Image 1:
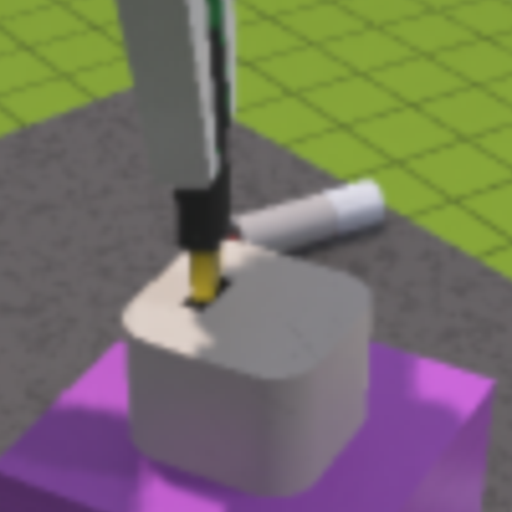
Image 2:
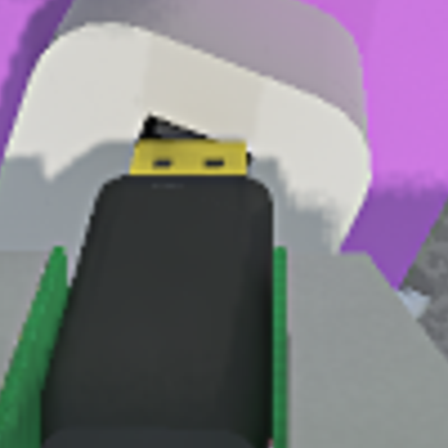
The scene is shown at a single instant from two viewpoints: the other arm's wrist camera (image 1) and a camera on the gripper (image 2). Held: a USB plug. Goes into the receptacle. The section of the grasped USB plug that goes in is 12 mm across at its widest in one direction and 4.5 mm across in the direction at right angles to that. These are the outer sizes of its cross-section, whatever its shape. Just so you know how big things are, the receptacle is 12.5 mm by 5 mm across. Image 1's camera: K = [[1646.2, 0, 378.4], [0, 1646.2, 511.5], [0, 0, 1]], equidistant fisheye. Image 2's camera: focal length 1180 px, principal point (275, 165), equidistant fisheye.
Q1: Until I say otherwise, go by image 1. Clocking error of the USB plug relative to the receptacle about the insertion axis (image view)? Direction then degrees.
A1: CCW 23 deg

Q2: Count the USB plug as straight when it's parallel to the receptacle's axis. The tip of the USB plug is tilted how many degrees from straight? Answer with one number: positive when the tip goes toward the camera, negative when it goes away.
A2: +2°

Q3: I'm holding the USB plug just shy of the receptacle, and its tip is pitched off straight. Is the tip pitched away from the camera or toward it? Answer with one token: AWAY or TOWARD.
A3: TOWARD
